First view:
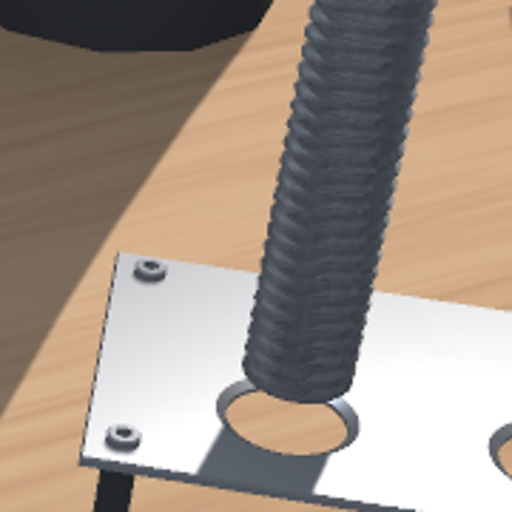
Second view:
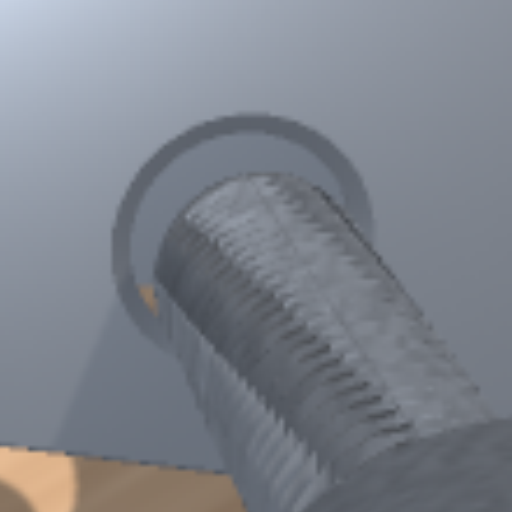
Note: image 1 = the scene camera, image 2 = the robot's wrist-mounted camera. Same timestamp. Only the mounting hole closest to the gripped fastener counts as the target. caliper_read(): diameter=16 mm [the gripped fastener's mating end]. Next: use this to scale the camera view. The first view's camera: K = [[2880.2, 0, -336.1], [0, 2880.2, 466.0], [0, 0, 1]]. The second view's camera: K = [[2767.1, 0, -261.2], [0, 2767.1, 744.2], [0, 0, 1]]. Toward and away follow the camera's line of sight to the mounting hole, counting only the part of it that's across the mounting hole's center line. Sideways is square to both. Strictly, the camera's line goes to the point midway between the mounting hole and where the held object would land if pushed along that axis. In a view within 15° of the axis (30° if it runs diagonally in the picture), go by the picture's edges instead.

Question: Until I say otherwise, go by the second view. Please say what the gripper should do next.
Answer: It's lined up and straight, so slide it straight in.
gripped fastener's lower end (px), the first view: (296, 375)
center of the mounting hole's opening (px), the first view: (287, 415)
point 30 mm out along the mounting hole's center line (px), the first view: (326, 232)
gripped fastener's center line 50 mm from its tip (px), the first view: (362, 54)
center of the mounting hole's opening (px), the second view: (242, 245)
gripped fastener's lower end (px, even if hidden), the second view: (256, 271)
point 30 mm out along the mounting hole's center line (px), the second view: (309, 358)
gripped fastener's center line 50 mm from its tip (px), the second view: (386, 495)
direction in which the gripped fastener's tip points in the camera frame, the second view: [0.02, -0.42, 0.91]
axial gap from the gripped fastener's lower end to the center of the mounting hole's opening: 0.70 cm
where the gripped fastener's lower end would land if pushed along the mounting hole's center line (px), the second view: (242, 248)
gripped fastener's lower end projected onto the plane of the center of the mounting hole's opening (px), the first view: (288, 416)
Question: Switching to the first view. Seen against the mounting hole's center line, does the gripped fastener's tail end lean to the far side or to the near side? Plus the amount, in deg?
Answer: 0°
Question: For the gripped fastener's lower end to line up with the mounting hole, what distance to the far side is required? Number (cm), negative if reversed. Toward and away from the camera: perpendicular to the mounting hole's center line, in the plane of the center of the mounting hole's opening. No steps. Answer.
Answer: 0.02
